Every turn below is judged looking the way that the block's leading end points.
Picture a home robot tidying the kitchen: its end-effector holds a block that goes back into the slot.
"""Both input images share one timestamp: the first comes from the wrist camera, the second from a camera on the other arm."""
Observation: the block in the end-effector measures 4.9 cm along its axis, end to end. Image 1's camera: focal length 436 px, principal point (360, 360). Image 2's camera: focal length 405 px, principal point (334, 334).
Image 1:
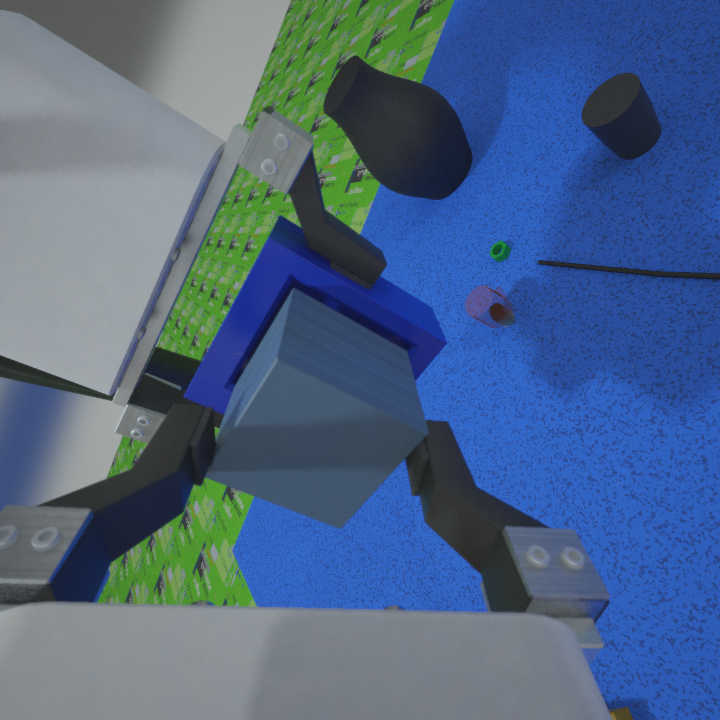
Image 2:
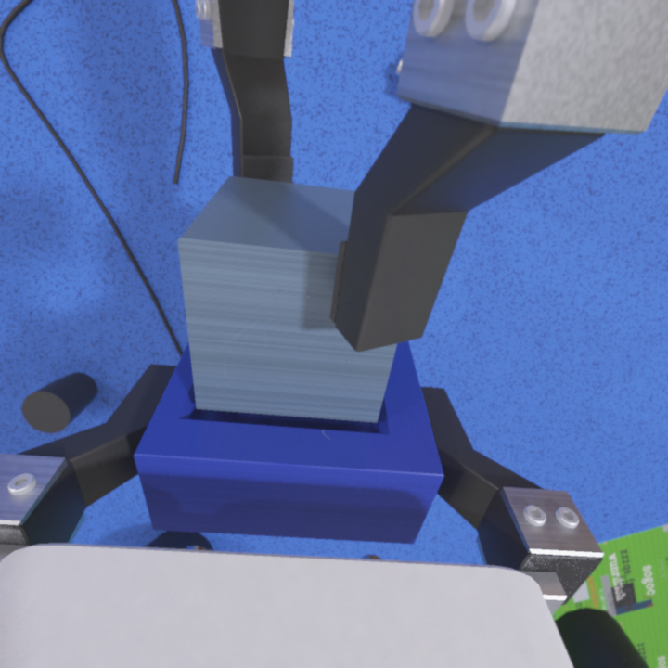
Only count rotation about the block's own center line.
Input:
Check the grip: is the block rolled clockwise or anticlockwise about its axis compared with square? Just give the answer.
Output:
Clockwise
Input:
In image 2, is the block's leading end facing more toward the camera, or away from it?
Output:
Away
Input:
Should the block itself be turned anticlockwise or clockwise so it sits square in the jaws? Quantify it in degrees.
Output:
Anticlockwise, 26 deg
